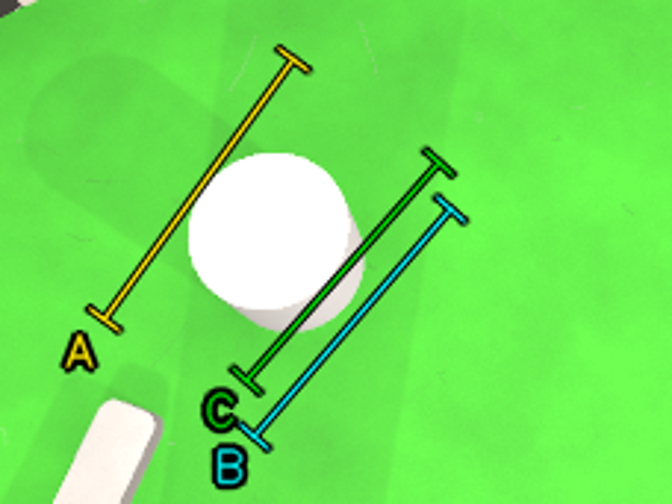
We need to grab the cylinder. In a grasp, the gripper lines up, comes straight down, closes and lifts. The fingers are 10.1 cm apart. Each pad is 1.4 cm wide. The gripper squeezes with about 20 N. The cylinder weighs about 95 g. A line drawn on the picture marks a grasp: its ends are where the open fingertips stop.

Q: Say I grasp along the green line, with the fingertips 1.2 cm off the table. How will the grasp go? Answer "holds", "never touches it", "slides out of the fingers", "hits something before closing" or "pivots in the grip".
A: holds
